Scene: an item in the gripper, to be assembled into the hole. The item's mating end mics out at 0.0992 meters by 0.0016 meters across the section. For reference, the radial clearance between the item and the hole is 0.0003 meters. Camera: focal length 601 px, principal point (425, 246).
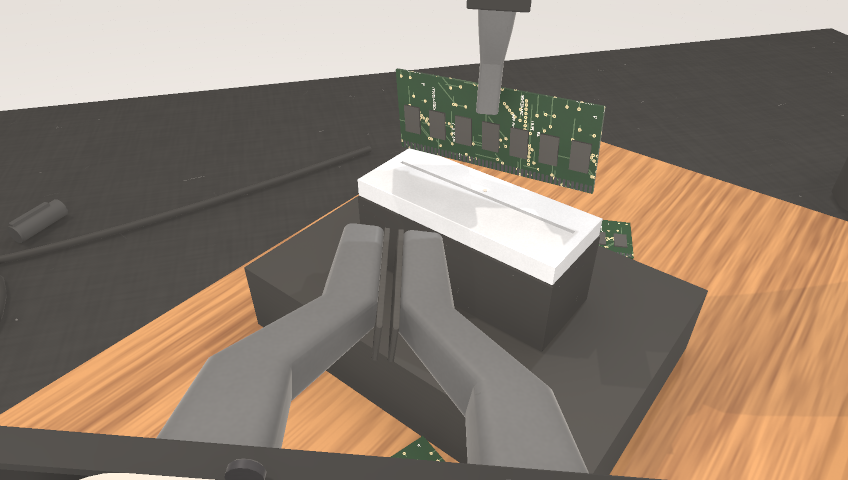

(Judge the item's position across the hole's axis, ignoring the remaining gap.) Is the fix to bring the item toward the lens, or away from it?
Toward the lens, 3 mm.
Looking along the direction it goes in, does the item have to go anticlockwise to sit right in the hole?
No
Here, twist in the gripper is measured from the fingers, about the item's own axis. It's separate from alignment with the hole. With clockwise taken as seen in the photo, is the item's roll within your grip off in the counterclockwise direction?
No
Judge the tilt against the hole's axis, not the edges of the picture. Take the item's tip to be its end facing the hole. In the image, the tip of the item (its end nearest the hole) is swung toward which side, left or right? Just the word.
right
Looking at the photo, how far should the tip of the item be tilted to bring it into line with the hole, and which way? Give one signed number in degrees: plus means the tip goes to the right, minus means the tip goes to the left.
-3°
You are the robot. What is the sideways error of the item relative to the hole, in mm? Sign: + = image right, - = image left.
+4 mm
